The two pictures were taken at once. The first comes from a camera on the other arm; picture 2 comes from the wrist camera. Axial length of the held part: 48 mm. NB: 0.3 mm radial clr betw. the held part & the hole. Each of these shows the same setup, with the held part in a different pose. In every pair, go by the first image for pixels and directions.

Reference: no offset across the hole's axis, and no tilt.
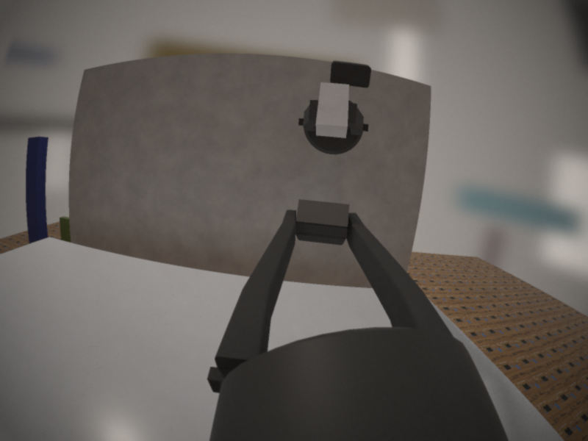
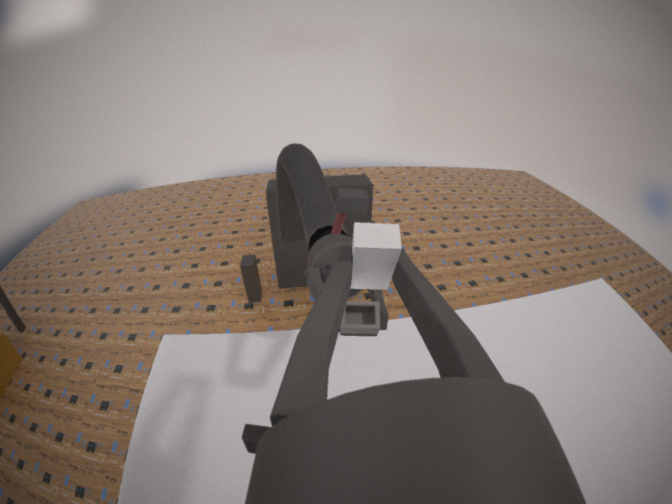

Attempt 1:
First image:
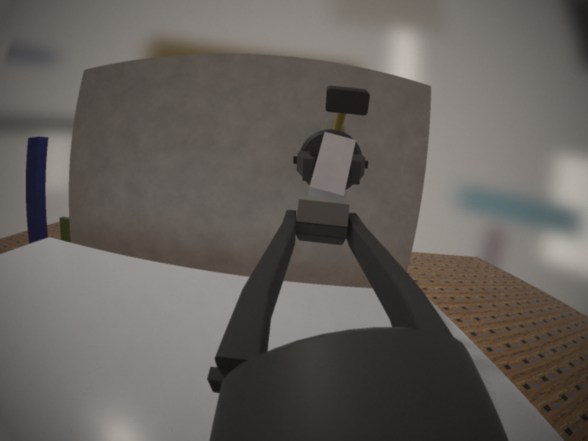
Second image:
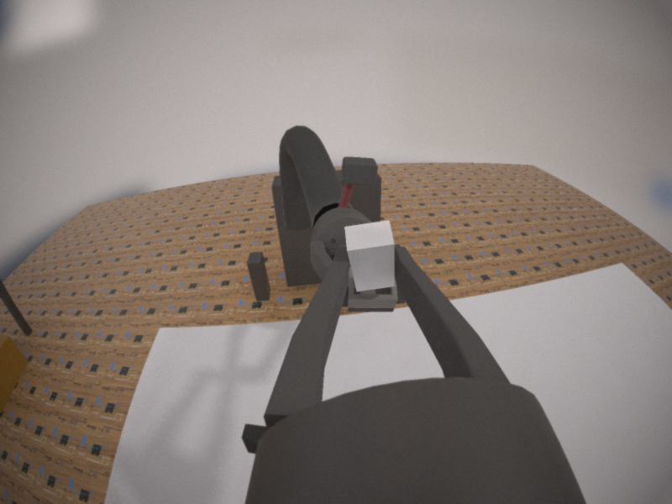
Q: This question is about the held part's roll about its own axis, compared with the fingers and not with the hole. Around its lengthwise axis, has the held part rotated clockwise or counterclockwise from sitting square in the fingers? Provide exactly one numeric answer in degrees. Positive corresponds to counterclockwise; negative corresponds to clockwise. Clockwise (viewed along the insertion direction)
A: 5
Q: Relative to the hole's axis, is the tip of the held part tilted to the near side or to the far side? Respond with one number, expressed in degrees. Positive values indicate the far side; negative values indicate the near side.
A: 0
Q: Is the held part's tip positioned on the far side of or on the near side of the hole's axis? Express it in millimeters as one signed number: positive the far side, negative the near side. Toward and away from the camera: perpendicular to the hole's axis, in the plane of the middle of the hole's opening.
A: 2.0
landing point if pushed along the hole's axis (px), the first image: [323, 208]
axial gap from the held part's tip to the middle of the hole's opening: 10.5 mm

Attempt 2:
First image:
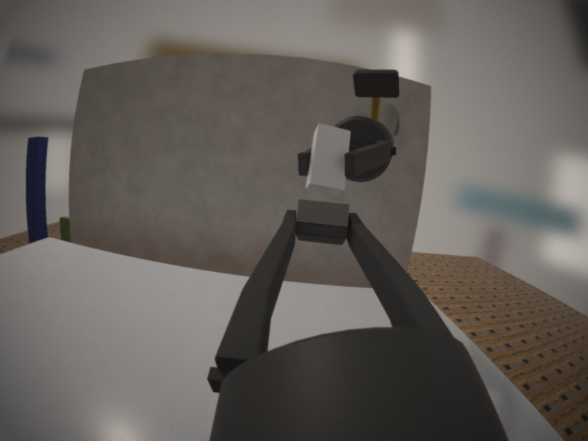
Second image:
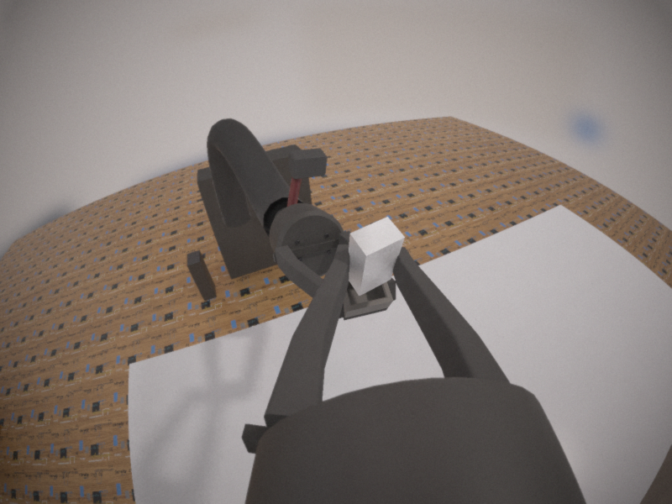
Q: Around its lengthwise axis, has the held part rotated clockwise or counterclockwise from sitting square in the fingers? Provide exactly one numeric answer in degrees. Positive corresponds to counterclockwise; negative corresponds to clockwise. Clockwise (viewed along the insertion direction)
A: 31
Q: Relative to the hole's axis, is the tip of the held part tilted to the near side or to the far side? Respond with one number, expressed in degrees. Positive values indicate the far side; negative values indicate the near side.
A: 6
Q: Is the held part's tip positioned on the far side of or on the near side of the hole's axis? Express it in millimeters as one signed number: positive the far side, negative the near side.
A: -3.1
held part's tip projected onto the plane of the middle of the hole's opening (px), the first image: [322, 206]
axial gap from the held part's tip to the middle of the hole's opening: 12.6 mm
